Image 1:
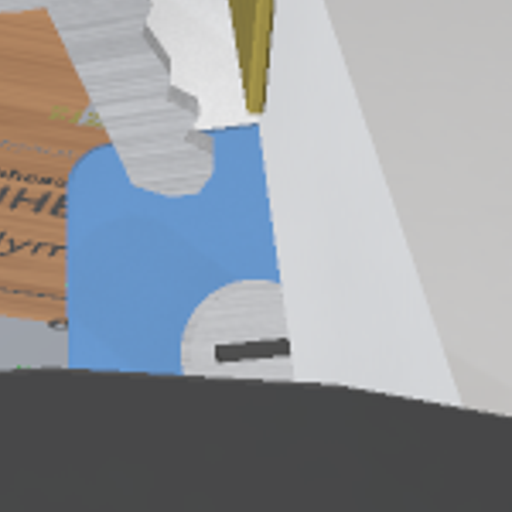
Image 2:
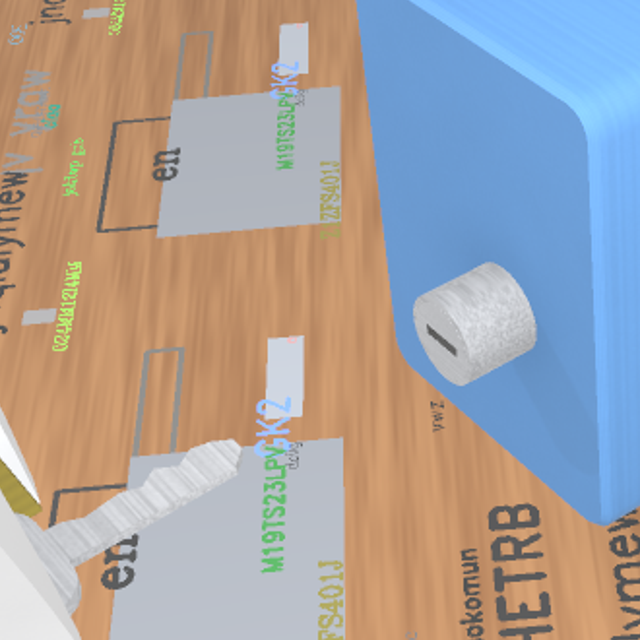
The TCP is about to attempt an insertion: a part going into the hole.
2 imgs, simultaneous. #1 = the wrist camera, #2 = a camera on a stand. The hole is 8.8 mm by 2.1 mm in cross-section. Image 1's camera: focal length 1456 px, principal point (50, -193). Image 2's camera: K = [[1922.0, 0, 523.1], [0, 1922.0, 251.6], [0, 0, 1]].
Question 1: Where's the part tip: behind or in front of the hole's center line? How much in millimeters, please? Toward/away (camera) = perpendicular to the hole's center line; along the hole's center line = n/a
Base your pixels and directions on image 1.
0 mm
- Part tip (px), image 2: (238, 447)
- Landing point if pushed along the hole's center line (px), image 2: (441, 340)
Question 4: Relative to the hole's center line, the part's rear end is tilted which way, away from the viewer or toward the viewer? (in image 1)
Away
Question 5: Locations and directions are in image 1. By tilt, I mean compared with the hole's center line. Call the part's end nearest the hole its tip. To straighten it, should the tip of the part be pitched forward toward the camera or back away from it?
The tip should be pitched back away from the camera.
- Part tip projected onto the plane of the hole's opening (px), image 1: (253, 350)
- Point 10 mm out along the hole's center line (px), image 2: (393, 366)
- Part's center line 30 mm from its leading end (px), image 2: (73, 540)
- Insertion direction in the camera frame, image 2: [0.79, -0.40, 0.46]
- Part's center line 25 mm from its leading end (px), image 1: (119, 40)
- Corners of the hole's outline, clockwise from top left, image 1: (214, 345), (290, 337), (292, 355), (216, 363)
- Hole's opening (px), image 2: (442, 340)
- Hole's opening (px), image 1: (253, 350)
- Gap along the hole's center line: 40 mm
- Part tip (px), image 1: (184, 186)
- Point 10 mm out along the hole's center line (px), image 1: (238, 315)
